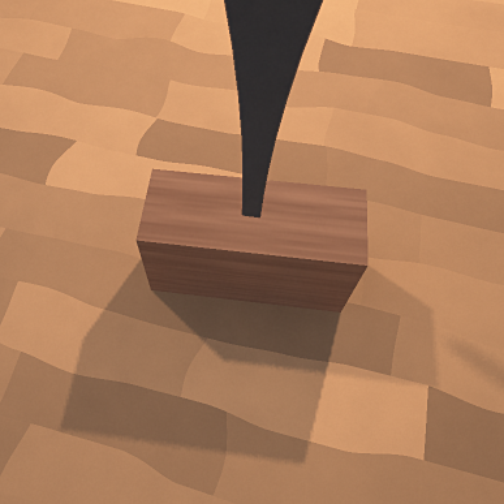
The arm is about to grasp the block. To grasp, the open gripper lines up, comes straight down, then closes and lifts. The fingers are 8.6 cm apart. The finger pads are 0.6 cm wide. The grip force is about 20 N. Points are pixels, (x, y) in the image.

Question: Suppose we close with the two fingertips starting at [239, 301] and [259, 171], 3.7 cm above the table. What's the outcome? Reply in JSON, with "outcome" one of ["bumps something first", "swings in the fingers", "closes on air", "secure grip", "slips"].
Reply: {"outcome": "secure grip"}
